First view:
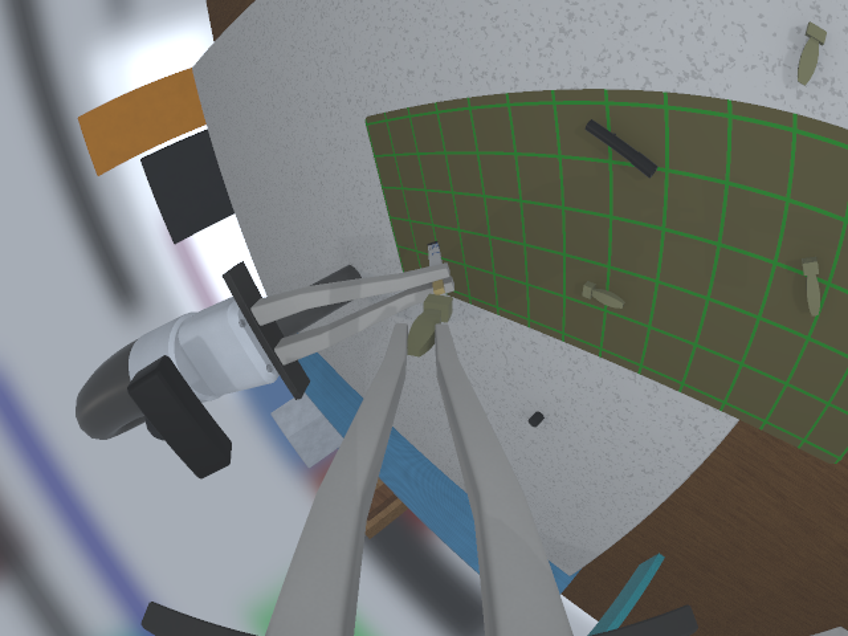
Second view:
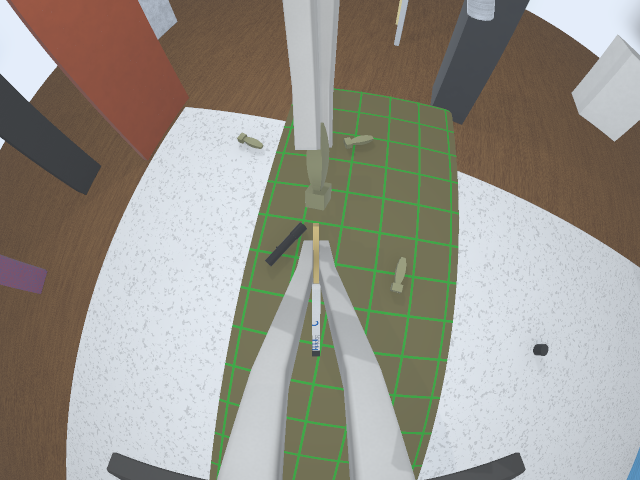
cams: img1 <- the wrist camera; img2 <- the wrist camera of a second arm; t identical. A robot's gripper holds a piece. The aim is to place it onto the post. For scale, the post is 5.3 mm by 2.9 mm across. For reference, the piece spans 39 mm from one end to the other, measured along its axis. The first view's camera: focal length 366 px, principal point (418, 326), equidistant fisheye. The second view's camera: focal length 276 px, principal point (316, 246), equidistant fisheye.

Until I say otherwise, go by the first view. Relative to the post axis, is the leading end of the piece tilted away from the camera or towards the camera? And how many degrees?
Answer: 4 deg towards
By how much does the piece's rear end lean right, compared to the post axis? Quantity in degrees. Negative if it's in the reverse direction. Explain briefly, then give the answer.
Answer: Leading end at (440, 303)
30 mm back along its center line: (420, 339)
If it were straight, that would be at (444, 335)
The difference has a component of 24.4 px left
At about 2.51 px/mm, that's 24.4 / 2.51 = 9.7 mm
Its rear end leans asin(9.7 / 30) = 19° that way, so its leading end points right
=> -19
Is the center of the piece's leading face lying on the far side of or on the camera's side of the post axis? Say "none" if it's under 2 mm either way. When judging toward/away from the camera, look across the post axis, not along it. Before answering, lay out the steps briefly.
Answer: The first view: leading end at (440, 303), post at (439, 292)
The second view: leading end at (318, 202), post at (316, 224)
Let g be the gap along the axis, d the offset away from the first view's camera, and s the offset to the right in the first view
s ≈ 0.0 mm
In the first view it looks 5.5 mm out along the axis: 0.39 g + 0.92 d = 5.5
In the second view it looks 10.6 mm out along the axis: 0.94 g - 0.07 d + 0.32 s = 10.6
Solving: g = 11.4 mm, d = 1.2 mm
=> none
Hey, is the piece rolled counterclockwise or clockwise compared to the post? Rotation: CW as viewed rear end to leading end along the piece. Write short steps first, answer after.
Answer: Across its leading end, its midline runs from (428, 301) to (452, 305)
Matched to the post, that would run from (429, 305) to (452, 301)
So it's rolled about 20° clockwise
=> Clockwise
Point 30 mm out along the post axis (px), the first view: (442, 319)
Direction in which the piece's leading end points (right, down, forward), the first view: [0.32, -0.53, 0.78]
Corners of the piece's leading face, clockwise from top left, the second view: (313, 194), (331, 198), (323, 211), (304, 207)
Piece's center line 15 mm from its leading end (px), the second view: (318, 174)
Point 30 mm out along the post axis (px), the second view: (316, 163)
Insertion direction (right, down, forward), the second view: [0.00, 0.92, 0.40]
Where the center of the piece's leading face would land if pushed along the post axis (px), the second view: (318, 224)
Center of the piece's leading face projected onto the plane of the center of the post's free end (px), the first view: (439, 294)
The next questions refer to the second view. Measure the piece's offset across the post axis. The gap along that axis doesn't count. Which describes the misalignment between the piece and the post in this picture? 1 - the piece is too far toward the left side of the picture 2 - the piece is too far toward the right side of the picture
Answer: 2
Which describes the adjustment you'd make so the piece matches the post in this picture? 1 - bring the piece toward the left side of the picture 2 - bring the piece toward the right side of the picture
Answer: 1
